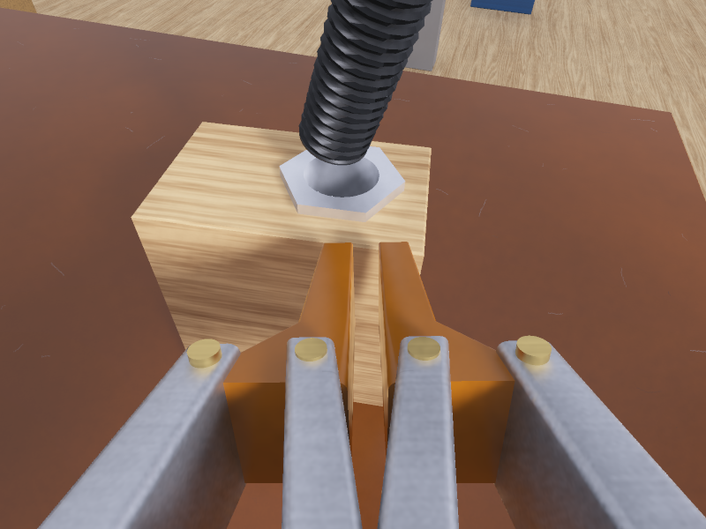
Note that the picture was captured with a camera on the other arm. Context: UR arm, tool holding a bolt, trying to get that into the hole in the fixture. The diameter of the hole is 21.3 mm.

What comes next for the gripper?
Tilt the bolt's tail end 14 degrees left and 13 degrees to the far side, pivoting on its bottom. Shift the bolt 2 mm right and 3 mm to the near side. Then guide it straight in.
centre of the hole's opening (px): (341, 173)
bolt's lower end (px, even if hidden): (333, 139)
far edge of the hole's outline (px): (341, 152)
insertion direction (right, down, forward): [-0.03, 0.69, 0.72]
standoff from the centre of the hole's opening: 9 mm
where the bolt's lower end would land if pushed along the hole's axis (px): (333, 166)
